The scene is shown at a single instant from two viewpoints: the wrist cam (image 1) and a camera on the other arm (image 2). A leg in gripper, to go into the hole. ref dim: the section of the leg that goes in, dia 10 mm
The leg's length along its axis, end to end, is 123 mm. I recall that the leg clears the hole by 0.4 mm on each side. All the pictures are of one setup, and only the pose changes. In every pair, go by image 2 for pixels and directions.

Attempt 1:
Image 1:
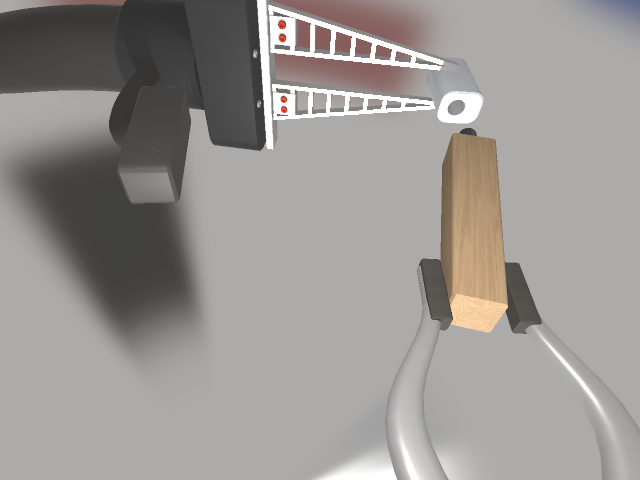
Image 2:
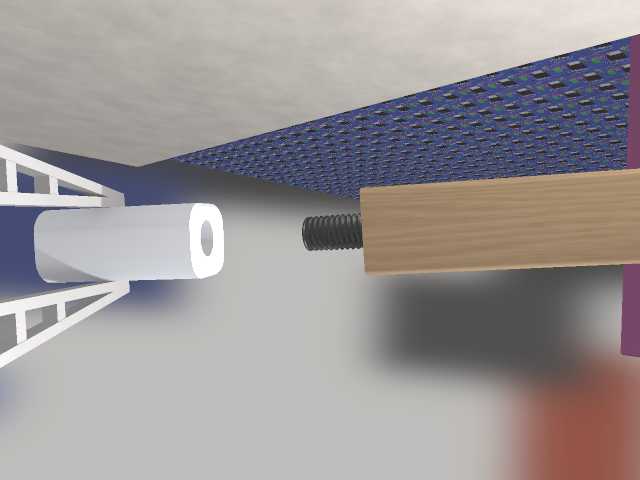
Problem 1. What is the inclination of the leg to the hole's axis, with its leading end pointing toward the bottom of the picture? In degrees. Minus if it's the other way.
1

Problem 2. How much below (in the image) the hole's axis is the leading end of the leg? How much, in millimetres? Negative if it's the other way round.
0

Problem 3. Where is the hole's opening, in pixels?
(207, 238)

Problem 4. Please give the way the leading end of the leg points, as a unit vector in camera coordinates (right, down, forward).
[-0.93, 0.05, 0.35]

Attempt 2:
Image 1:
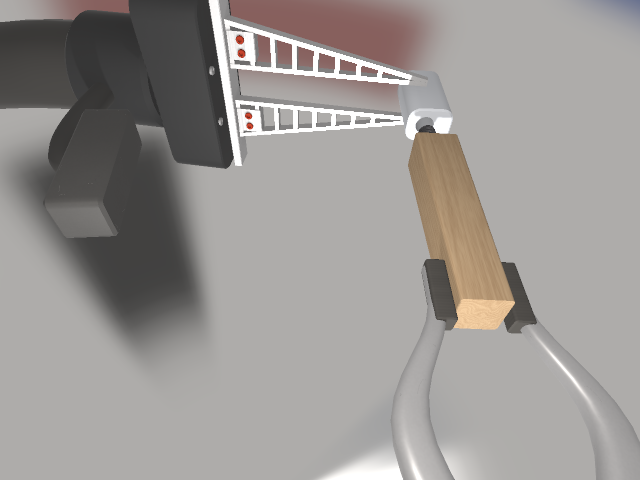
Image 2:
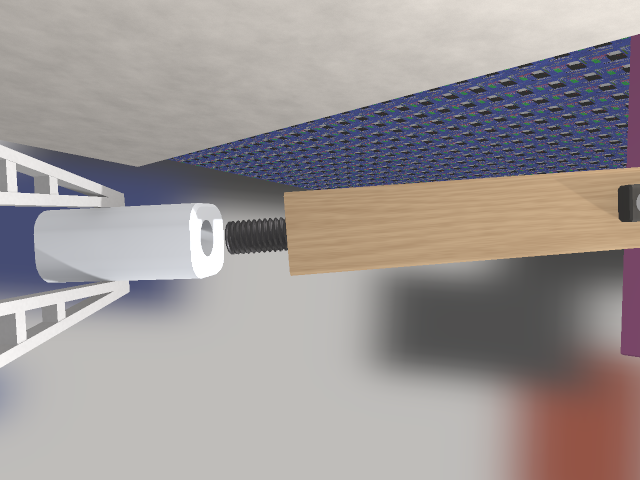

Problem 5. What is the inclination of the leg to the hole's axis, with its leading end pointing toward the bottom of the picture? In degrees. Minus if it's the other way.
2

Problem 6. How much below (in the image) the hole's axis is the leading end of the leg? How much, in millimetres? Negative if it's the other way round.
0

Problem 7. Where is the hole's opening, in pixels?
(207, 238)

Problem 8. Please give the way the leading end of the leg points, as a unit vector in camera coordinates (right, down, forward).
[-0.99, 0.07, 0.15]

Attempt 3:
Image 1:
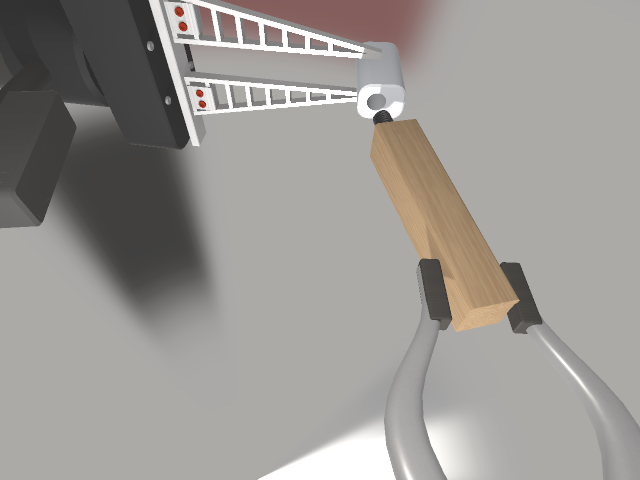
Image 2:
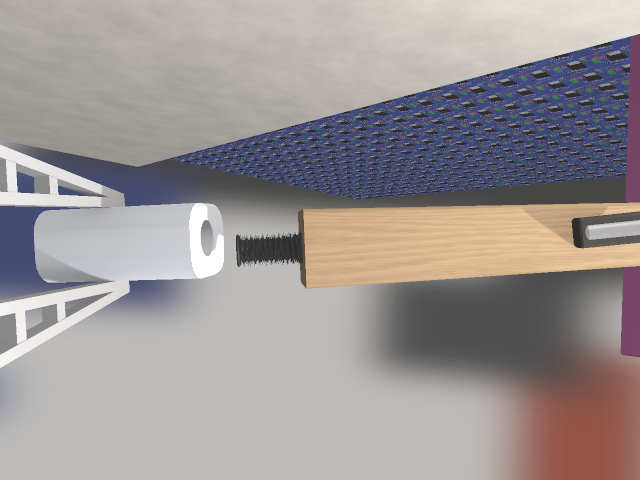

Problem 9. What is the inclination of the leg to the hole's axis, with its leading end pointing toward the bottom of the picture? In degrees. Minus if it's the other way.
0

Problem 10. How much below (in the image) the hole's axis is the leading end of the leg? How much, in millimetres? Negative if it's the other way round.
4

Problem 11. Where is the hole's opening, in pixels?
(207, 238)

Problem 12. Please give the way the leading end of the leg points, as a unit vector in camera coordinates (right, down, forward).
[-0.99, 0.04, -0.11]

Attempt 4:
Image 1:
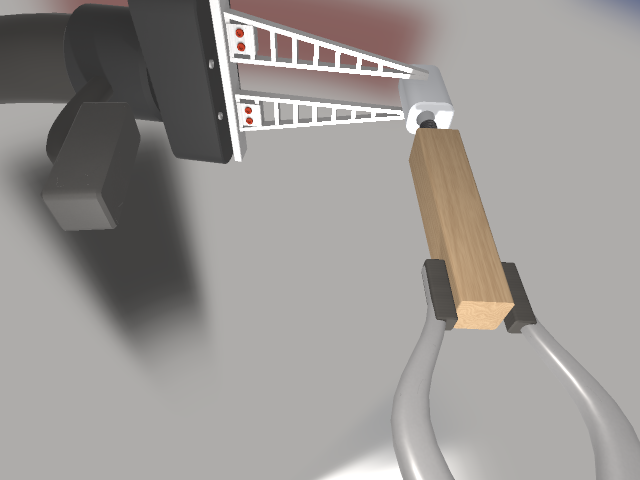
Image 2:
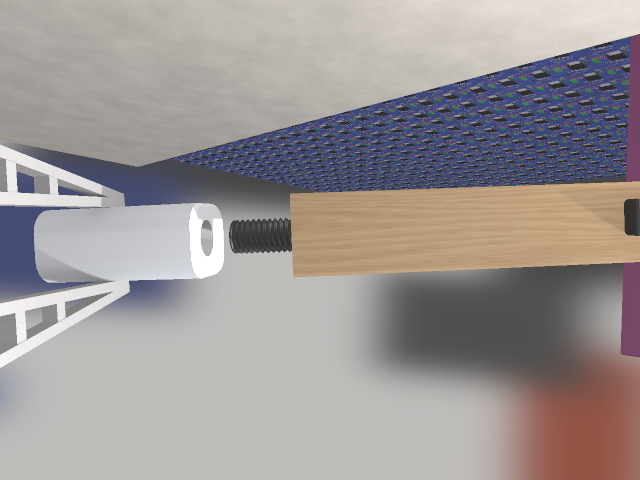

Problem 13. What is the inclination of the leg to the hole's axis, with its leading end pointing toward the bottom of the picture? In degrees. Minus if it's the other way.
0

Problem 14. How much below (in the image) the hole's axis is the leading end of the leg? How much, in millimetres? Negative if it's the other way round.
0

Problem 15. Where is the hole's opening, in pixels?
(207, 238)

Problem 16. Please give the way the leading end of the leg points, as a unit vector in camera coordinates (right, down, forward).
[-0.99, 0.04, 0.15]

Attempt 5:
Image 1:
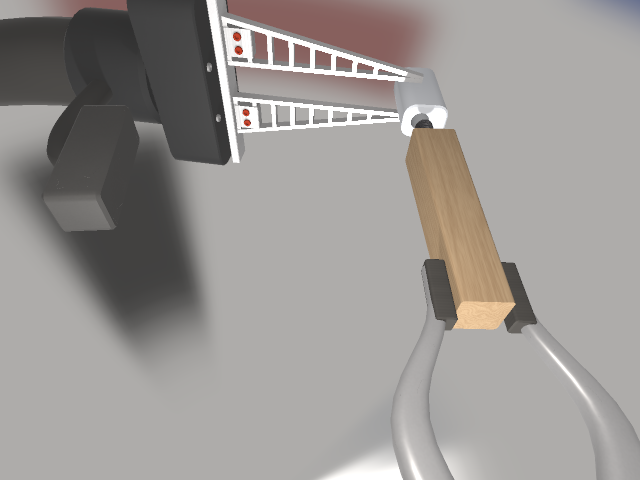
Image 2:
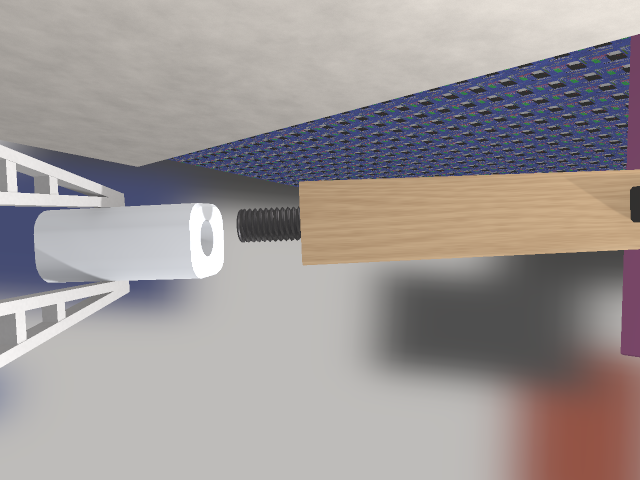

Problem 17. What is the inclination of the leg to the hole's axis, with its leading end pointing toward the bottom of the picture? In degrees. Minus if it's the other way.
0

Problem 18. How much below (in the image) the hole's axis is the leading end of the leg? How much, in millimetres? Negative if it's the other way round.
-3

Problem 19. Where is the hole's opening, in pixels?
(207, 238)

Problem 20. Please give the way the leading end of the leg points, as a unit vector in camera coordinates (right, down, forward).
[-0.99, 0.04, 0.13]
